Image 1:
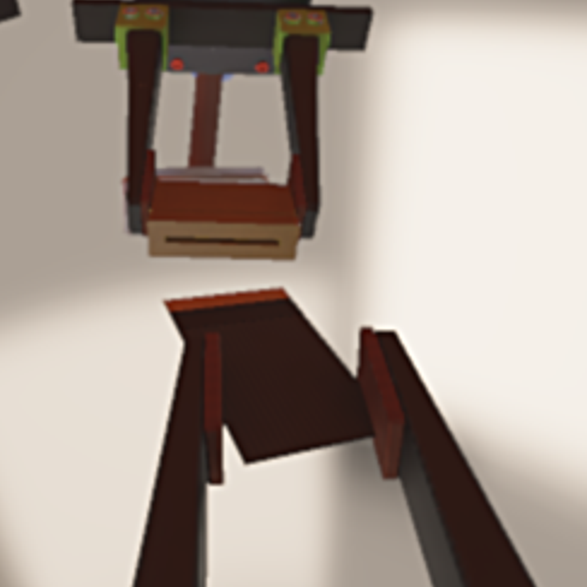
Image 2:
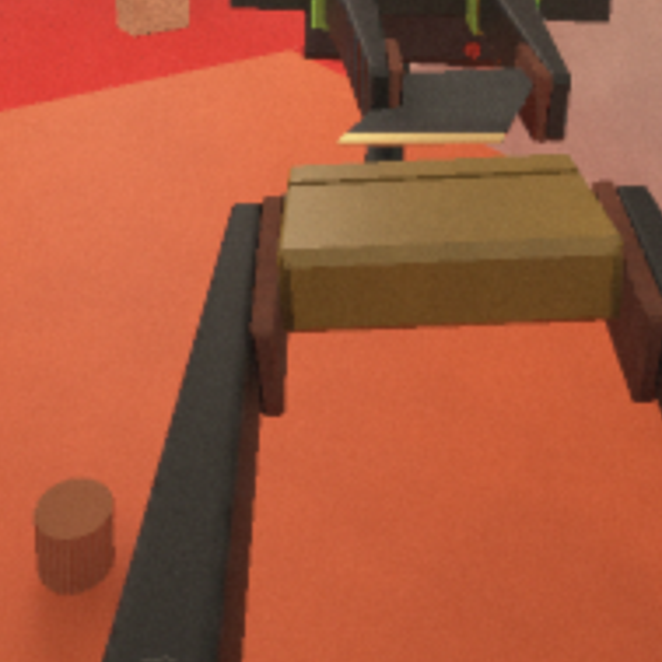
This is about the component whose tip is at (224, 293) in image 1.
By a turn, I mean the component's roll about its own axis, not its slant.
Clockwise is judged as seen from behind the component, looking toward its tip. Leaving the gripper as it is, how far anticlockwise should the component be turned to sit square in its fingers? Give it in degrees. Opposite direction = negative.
11
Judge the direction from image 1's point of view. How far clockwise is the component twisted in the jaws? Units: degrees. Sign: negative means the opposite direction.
11
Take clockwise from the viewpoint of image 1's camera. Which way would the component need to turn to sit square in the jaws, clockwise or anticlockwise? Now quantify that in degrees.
11° anticlockwise
